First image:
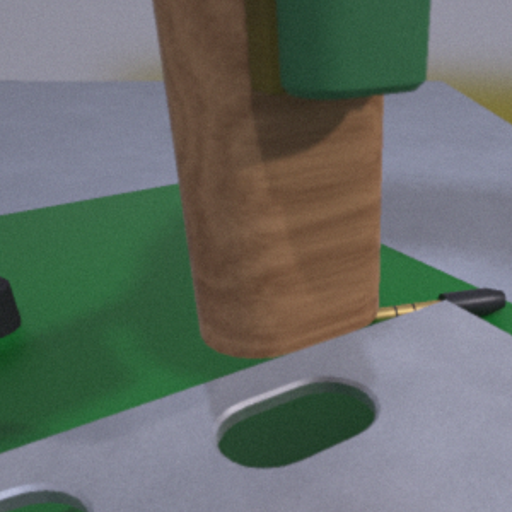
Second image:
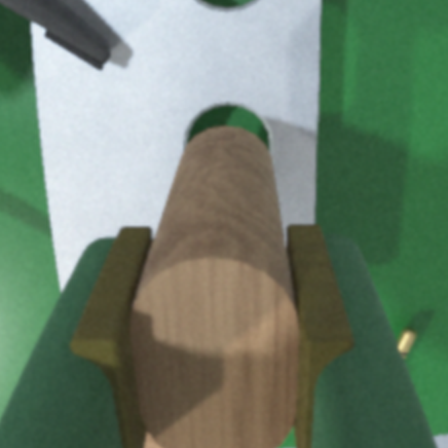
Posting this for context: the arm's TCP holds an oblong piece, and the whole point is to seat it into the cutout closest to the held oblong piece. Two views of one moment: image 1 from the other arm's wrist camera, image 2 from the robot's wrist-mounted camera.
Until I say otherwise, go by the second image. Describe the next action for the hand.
It's lined up and straight, so guide it straight in.

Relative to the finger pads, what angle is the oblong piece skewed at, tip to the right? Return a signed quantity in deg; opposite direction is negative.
0
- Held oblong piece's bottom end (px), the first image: (292, 317)
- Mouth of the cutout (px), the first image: (298, 417)
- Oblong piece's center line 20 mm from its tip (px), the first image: (287, 224)
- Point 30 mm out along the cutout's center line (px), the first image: (291, 299)
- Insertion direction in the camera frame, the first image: [-0.03, 0.85, 0.53]
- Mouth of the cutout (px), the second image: (228, 169)
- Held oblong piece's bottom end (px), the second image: (226, 199)
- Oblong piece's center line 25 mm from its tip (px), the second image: (224, 237)
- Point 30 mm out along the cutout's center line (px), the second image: (226, 204)
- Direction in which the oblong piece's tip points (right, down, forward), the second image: [-0.06, -0.45, 0.89]
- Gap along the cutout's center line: 26.0 mm
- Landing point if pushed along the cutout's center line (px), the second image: (228, 169)
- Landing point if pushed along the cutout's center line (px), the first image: (298, 417)
